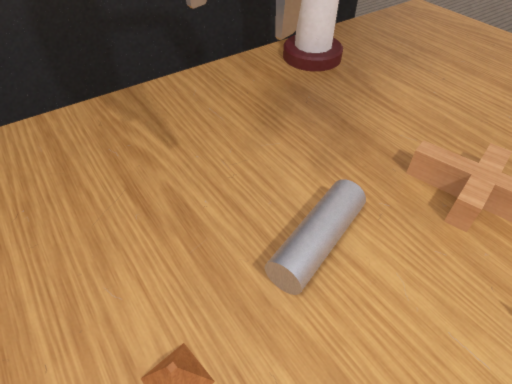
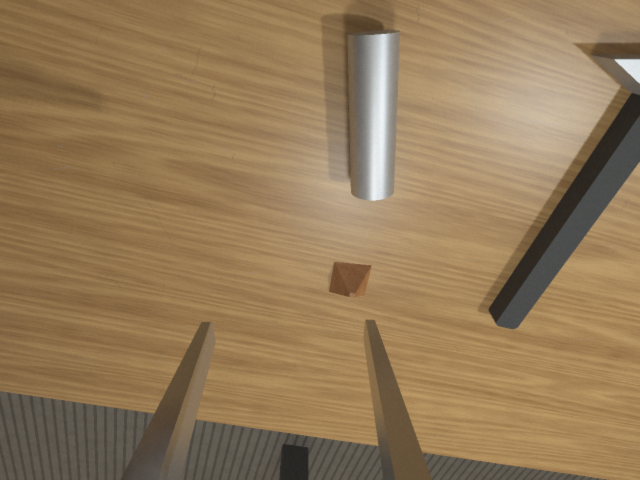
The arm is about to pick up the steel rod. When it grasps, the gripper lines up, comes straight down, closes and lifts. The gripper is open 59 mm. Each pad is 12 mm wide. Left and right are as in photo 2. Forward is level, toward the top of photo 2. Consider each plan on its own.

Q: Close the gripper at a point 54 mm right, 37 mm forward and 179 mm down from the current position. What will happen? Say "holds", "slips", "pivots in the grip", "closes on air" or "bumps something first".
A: holds

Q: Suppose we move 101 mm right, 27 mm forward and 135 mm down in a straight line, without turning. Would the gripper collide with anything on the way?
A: No
